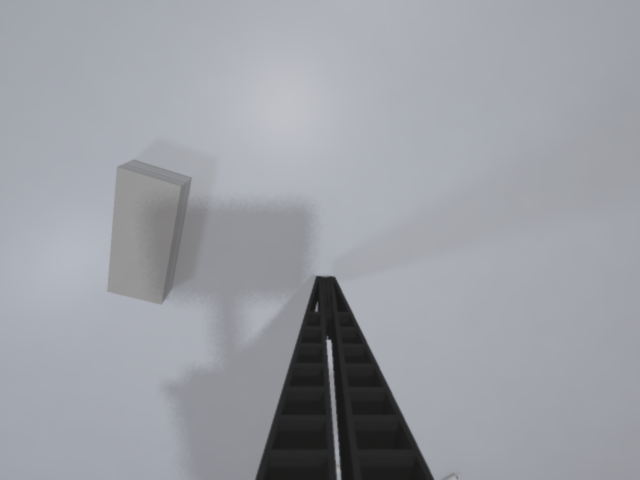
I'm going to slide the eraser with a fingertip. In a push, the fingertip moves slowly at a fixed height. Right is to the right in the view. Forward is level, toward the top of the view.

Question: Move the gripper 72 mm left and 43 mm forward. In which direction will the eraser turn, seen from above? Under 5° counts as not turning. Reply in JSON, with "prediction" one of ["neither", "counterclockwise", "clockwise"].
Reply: {"prediction": "counterclockwise"}

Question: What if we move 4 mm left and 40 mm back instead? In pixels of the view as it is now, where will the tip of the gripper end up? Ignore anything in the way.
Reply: [317, 349]
